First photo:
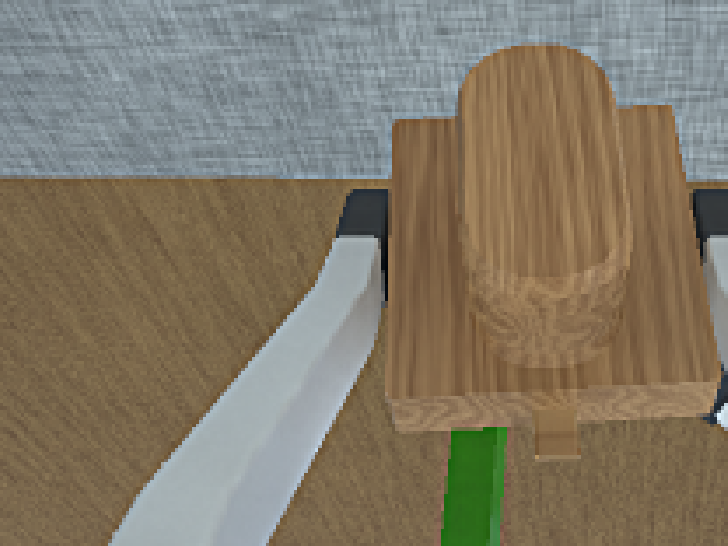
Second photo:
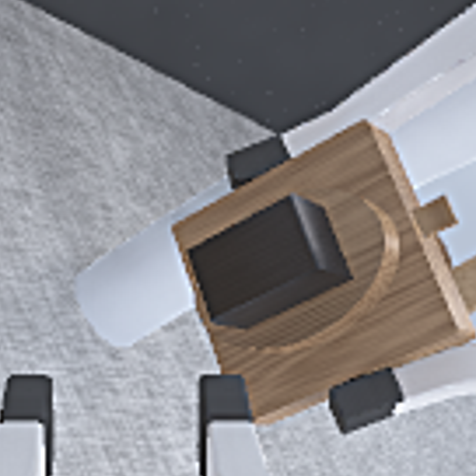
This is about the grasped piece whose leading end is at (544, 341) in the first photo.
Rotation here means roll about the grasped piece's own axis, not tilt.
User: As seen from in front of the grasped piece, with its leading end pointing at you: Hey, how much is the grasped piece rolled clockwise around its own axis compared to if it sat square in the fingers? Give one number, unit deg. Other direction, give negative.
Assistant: +4

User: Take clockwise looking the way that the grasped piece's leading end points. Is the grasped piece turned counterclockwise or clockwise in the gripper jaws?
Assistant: counterclockwise
